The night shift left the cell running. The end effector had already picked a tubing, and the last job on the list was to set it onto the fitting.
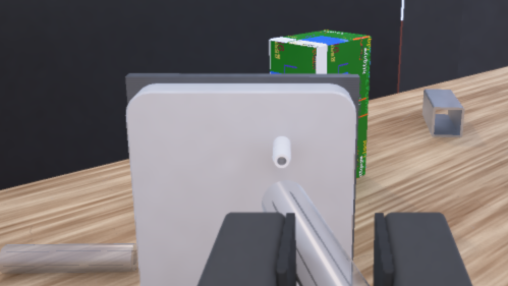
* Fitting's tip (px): (281, 161)
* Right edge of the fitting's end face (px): (289, 161)
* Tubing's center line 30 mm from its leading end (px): (323, 269)
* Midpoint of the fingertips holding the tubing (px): (334, 269)
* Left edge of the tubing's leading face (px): (261, 203)
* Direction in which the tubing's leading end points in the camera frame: [-0.32, -0.27, 0.91]
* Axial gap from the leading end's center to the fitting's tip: 15.1 mm
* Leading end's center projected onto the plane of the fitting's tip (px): (283, 175)
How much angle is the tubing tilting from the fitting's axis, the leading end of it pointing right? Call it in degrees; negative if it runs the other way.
-14
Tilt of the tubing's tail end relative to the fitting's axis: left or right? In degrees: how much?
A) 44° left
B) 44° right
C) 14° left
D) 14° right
D
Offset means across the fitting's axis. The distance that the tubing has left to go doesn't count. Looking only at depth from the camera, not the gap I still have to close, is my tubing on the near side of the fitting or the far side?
It's on the far side.
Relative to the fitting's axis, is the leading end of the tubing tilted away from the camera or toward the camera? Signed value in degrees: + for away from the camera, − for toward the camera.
0
